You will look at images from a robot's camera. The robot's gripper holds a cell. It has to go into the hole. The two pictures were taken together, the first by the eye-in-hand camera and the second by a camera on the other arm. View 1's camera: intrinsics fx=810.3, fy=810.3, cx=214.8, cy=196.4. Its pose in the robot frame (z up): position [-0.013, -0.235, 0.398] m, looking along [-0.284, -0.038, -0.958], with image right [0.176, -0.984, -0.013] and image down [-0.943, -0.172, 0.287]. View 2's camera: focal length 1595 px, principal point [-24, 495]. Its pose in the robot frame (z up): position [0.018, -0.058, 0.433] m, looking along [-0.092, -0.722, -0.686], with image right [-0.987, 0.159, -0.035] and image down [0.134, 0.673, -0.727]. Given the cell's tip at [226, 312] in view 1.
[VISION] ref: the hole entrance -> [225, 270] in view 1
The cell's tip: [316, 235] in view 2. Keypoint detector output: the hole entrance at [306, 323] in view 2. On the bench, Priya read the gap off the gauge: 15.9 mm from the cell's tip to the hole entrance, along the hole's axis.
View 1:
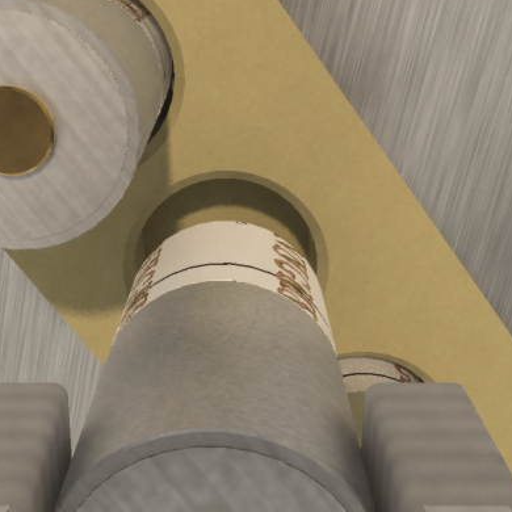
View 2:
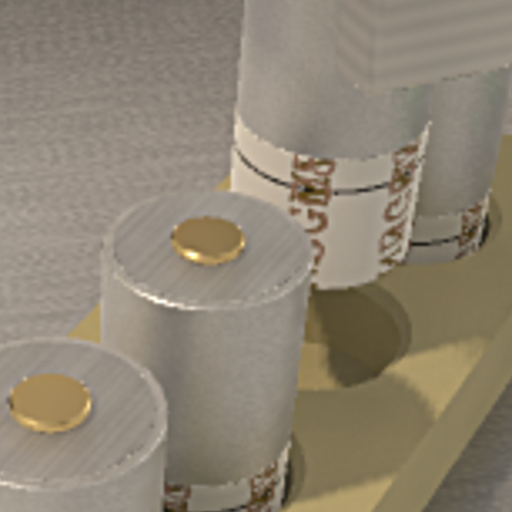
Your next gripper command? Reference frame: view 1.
It's lined up and straight, so push it straight in.
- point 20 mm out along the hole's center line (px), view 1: [225, 328]
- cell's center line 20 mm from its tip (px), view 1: [222, 386]
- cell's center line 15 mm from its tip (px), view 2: [327, 146]
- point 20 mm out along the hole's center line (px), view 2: [321, 211]
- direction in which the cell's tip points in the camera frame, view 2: [0.05, 0.71, 0.70]
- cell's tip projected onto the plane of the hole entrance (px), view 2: [305, 323]
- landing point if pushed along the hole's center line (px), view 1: [226, 268]
